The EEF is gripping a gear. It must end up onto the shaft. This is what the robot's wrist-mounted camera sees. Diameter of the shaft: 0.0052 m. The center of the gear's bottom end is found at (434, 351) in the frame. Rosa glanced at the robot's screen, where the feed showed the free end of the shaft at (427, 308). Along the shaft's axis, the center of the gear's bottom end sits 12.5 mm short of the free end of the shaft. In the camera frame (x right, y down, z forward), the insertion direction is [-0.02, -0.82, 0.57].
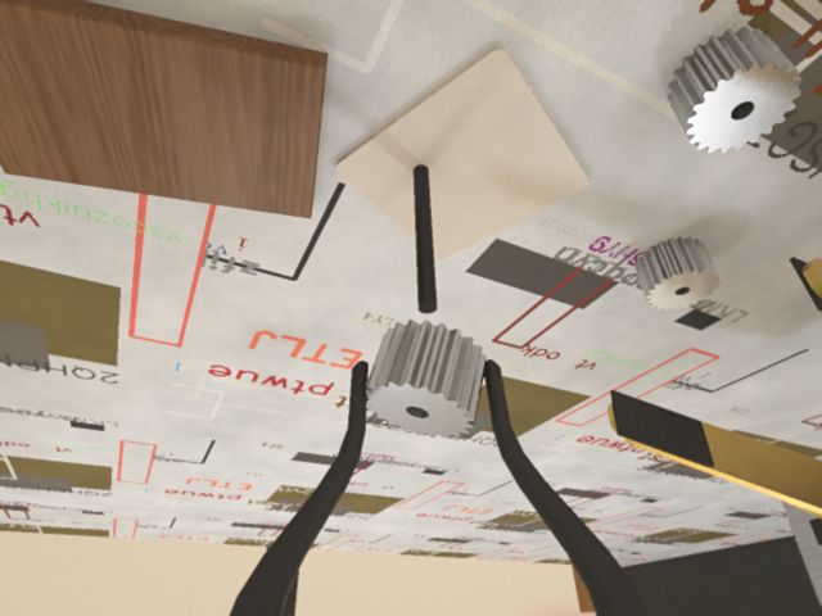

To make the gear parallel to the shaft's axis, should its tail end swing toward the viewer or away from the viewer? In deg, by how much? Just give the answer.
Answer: away, 2°
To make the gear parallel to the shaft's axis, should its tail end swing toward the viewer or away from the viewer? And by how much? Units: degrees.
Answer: away, 2°
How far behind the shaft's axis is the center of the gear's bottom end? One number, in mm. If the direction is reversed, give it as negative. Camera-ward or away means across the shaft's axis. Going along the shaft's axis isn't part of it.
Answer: 1
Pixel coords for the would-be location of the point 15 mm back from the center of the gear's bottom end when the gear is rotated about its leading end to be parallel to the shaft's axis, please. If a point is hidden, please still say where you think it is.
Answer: (437, 407)
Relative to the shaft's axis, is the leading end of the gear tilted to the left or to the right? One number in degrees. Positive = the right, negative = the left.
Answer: 16
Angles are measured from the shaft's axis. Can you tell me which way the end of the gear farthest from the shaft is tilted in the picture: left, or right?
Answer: Left
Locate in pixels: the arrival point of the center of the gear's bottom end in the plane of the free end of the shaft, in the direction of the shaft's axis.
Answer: (431, 311)
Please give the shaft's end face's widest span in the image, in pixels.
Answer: 20 px
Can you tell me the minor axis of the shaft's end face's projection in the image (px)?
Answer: 11 px
